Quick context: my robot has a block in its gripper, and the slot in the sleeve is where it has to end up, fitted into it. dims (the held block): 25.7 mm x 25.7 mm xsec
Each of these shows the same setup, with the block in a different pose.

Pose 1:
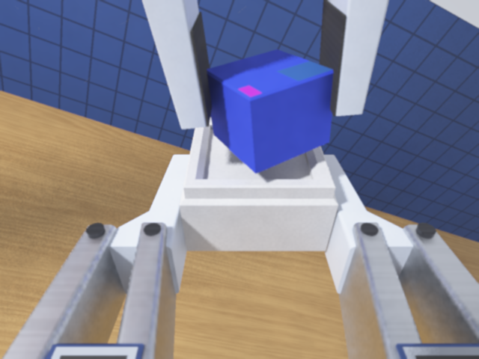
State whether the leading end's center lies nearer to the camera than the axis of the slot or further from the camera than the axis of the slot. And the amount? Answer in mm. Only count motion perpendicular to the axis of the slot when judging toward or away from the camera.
4 mm nearer
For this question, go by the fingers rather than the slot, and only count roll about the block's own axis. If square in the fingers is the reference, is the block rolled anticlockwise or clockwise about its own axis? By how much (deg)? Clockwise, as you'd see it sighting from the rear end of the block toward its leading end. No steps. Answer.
30° anticlockwise

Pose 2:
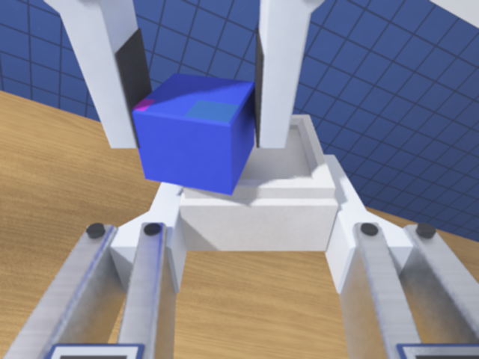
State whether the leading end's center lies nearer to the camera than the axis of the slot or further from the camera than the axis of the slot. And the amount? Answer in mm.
10 mm nearer
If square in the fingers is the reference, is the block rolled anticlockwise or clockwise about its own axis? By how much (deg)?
16° clockwise

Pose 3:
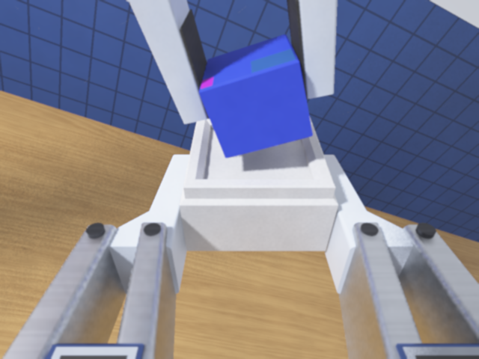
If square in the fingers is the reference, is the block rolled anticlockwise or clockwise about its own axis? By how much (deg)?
0°

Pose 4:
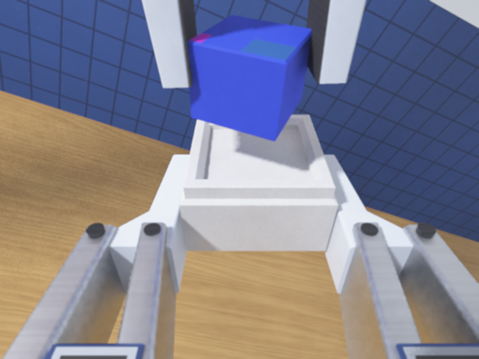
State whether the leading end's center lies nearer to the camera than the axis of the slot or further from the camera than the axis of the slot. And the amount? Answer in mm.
0 mm
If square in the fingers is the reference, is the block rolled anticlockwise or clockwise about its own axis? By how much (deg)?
24° clockwise

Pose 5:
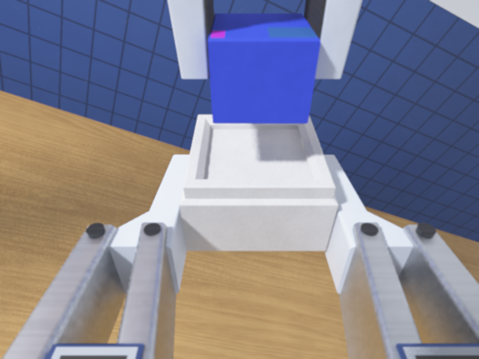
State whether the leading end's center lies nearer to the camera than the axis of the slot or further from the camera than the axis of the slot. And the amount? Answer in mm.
0 mm
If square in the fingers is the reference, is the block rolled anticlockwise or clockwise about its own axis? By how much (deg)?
0°

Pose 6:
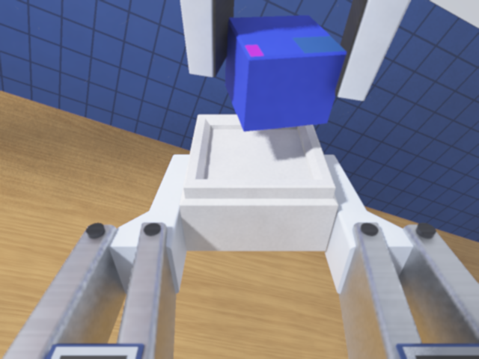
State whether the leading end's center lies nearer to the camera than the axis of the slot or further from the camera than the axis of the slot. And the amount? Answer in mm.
5 mm further
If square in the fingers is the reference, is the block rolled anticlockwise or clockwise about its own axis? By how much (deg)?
26° anticlockwise

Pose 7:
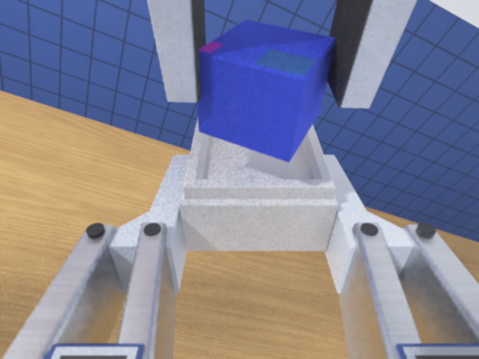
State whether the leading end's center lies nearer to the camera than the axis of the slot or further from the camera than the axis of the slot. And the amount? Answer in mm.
10 mm nearer
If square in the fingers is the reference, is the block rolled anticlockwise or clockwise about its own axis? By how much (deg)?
27° clockwise
